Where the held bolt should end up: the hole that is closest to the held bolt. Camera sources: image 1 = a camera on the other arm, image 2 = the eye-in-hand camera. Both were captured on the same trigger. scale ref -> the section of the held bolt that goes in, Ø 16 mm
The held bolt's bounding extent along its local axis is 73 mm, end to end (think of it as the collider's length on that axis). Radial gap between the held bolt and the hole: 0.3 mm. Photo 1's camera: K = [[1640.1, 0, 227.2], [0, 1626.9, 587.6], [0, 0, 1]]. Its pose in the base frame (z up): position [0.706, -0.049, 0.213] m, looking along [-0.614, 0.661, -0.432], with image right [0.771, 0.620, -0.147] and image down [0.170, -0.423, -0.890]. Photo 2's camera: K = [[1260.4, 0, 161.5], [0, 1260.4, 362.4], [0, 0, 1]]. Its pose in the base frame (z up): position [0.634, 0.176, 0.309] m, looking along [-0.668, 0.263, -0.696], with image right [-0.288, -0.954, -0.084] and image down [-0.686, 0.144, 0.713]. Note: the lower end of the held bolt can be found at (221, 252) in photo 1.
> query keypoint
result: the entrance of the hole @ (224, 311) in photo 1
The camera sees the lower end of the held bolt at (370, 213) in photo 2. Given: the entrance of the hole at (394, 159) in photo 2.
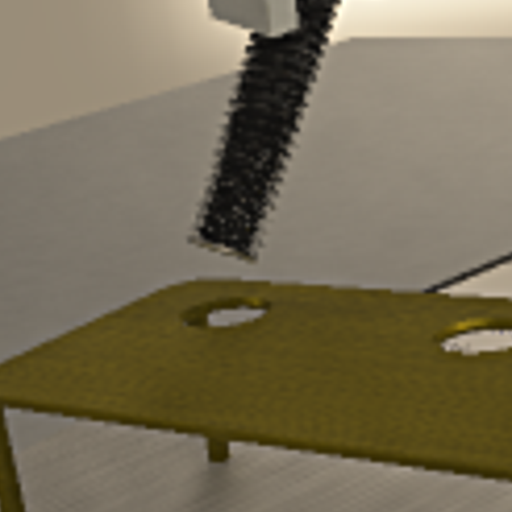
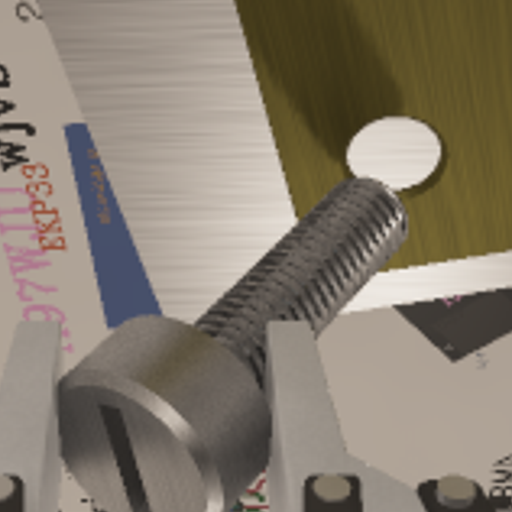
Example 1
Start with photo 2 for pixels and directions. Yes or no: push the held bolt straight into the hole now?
No. Swing the held bolt's back end 29° to the right and 9° further from the camera, pivoting on its leading end. Shift the held bolt 4.7 mm to the right and 3.5 mm nearer to the camera. Then slide it straight in.
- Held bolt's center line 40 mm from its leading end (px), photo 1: (283, 55)
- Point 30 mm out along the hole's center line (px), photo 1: (201, 162)
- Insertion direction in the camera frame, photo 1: [0.15, 0.89, 0.43]
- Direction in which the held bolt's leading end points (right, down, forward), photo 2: [0.57, -0.56, 0.61]
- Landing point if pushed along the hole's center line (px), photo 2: (368, 177)
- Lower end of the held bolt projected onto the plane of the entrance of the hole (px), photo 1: (229, 303)
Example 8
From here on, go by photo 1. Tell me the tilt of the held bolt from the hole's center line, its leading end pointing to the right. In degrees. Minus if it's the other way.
-27
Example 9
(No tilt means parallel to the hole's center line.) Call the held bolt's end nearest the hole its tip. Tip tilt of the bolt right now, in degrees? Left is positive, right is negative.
+27°
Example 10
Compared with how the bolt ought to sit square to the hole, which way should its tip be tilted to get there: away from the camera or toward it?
Away from the camera
